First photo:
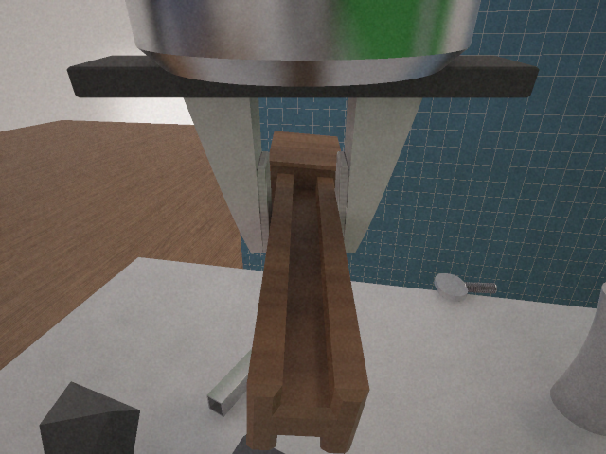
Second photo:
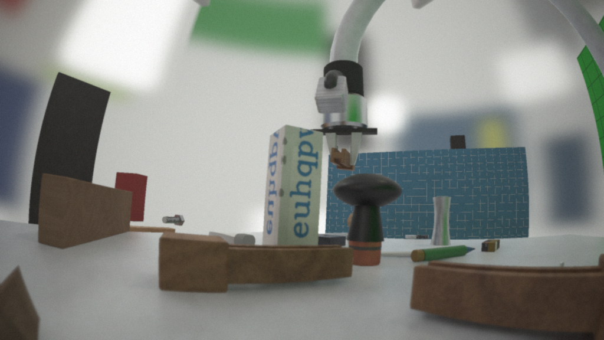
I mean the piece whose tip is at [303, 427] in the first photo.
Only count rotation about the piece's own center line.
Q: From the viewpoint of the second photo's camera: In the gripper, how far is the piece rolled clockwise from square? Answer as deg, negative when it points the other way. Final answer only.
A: 5.3

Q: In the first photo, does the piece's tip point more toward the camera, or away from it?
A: Toward
